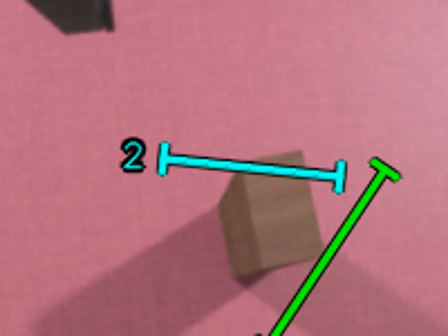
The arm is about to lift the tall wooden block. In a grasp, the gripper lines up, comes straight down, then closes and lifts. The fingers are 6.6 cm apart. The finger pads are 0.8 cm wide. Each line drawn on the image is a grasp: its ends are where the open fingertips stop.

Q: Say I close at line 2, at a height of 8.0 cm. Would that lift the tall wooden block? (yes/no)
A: no
